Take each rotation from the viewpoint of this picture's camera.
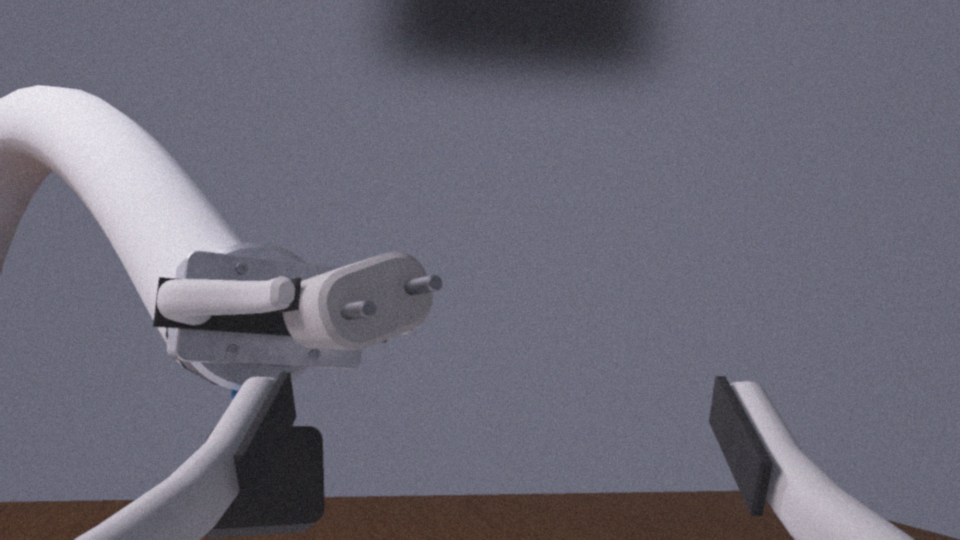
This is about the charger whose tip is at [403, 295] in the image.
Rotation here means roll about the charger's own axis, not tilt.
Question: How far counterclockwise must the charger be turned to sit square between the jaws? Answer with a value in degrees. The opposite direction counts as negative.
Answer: -25
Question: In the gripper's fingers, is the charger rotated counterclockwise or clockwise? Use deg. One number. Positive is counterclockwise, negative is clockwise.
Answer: 25
